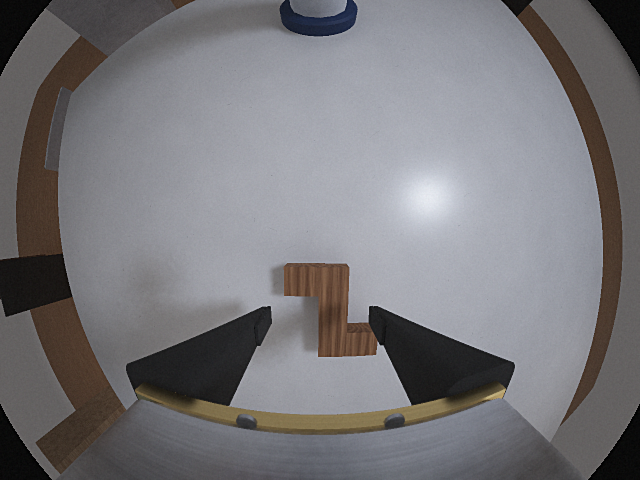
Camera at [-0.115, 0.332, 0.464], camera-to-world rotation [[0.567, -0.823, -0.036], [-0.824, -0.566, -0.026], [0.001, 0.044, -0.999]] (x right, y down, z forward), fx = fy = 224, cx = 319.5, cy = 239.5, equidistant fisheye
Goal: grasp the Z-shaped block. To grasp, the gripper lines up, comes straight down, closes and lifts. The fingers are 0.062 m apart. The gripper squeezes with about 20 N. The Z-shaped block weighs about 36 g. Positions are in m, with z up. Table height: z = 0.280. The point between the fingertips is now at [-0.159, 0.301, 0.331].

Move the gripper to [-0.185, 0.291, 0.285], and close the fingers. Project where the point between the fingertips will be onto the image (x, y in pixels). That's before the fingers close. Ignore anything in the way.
[312, 325]

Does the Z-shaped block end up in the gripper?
No.
